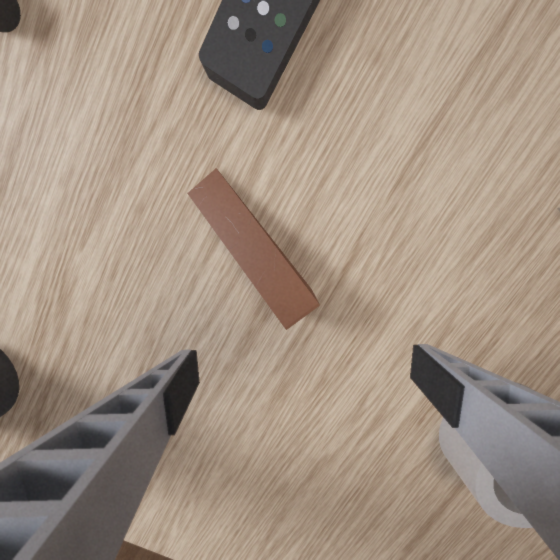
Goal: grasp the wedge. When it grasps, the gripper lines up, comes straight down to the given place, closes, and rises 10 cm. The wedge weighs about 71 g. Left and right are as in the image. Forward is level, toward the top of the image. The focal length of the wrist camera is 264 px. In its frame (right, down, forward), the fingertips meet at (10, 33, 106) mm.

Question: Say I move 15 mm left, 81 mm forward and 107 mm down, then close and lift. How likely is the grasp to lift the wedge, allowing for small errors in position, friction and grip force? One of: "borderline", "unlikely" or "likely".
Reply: unlikely

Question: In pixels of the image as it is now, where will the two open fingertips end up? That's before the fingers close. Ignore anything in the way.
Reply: (212, 185) and (329, 183)
